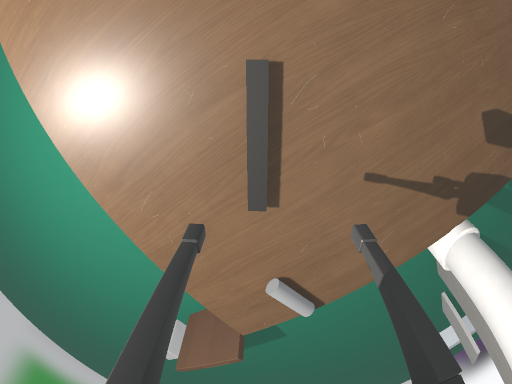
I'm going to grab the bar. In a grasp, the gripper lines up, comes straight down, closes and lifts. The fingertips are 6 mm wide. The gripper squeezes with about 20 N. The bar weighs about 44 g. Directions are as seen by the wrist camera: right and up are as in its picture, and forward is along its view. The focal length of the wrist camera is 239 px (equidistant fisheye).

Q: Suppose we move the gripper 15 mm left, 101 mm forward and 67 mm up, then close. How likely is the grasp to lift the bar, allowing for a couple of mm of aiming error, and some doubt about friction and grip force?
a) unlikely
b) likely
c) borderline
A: a
